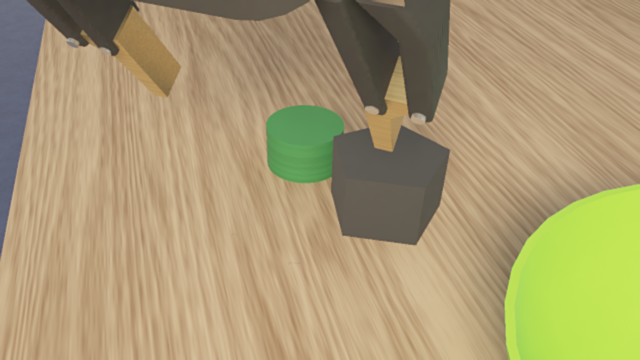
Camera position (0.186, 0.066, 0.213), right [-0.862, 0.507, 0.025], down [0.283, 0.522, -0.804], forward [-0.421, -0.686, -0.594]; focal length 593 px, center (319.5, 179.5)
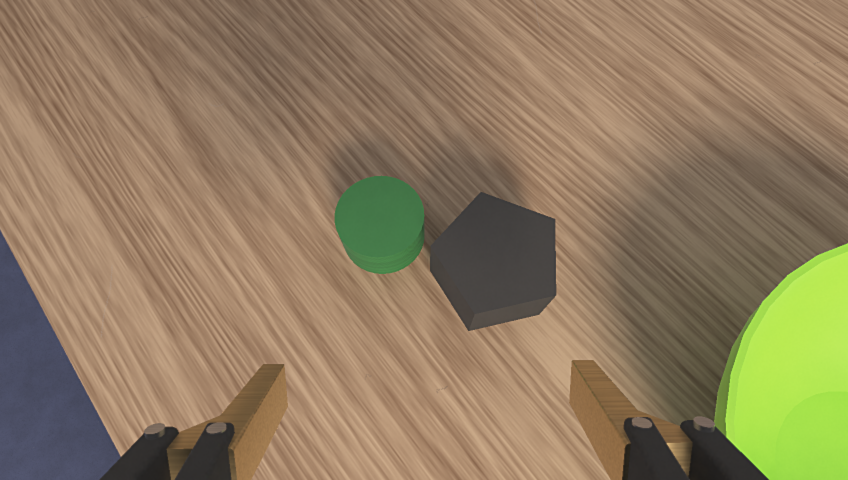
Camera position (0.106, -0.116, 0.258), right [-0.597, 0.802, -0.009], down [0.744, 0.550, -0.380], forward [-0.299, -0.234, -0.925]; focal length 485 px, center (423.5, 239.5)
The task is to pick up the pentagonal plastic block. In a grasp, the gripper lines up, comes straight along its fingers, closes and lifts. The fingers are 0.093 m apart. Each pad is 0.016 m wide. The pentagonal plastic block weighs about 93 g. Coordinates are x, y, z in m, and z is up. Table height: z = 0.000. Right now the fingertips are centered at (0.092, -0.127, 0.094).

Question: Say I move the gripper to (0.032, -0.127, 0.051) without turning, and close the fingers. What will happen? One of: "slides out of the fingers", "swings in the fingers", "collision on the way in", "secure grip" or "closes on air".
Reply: closes on air

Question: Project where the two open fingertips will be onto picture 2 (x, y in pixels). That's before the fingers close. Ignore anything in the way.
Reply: (403, 282) and (611, 279)

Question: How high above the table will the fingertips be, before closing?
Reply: 0.051 m

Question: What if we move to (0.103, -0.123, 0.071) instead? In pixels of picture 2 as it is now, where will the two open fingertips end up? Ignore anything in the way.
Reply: (290, 422) and (546, 419)

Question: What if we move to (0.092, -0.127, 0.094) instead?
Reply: (286, 385) and (570, 382)

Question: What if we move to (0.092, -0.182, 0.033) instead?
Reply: (234, 325) and (432, 323)

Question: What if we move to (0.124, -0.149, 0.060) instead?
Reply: (211, 427) and (453, 424)

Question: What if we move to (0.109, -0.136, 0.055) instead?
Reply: (265, 417) and (501, 414)

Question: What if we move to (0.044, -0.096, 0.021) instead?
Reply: (441, 356) and (635, 353)

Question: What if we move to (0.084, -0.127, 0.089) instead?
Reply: (307, 365) and (579, 362)

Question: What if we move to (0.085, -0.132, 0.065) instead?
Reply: (308, 368) and (547, 365)
